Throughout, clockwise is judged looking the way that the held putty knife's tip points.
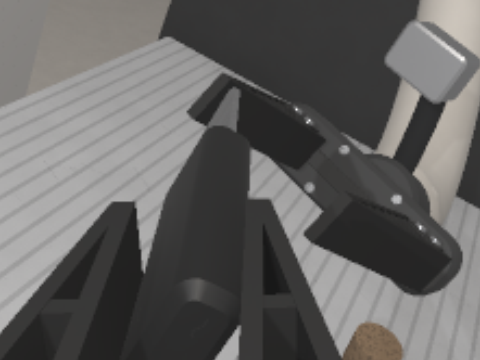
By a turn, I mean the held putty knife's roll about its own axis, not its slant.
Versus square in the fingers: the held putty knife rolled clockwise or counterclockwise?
clockwise

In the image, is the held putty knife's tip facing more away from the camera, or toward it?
away

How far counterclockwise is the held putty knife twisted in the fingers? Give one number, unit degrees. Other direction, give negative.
-32
